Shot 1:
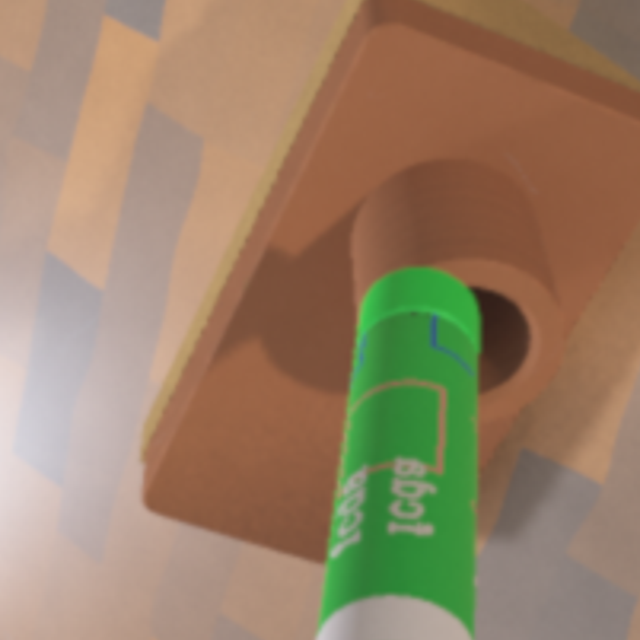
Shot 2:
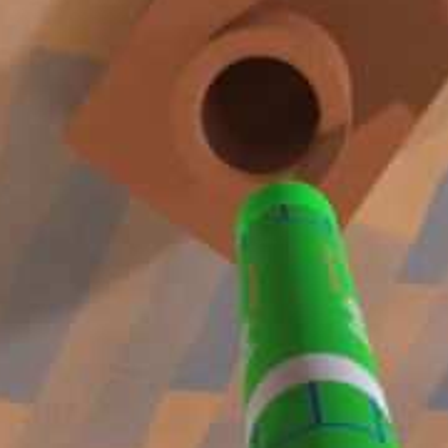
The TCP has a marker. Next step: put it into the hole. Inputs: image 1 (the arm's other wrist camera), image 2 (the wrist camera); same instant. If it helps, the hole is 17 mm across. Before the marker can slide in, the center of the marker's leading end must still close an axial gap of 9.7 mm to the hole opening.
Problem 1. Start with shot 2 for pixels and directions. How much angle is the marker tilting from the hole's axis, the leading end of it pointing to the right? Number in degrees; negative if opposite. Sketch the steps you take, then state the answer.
Leading end at (285, 226)
50 mm back along its center line: (312, 397)
If it were straight, that would be at (261, 358)
The difference has a component of 50.9 px to the right
At about 10.29 px/mm, that's 50.9 / 10.29 = 4.9 mm
Its tail end leans asin(4.9 / 50) = 6° that way, so its leading end points to the left
Final answer: -6

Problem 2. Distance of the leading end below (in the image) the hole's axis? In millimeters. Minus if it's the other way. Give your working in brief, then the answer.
Leading end at (285, 226), hole at (260, 116)
Gap along the axis ≈ 9.7 mm
Pushed straight in, it lands at (288, 209)
Its miss has a component of 92.6 px toward the bottom of the picture
Scale that way ≈ 7.04 px/mm
Offset = 92.6 / 7.04 = 13.2 mm
Final answer: 13.2

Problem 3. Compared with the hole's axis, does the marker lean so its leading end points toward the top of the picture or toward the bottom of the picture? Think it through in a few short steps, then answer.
Leading end at (285, 226)
50 mm back along its center line: (312, 397)
If it were straight, that would be at (261, 358)
The difference has a component of 40.5 px toward the bottom of the picture
At about 10.17 px/mm, that's 40.5 / 10.17 = 4.0 mm
Its tail end leans asin(4.0 / 50) = 5° that way, so its leading end points toward the top of the picture
Final answer: up
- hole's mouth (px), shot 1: (463, 348)
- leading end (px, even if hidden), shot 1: (419, 313)
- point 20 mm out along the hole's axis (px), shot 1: (480, 453)
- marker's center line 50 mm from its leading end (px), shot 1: (397, 615)
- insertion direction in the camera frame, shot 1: [-0.05, -0.49, 0.87]
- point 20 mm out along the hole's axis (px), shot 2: (249, 144)
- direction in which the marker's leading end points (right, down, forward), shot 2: [-0.10, -0.11, 0.99]
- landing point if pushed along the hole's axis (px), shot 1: (413, 266)
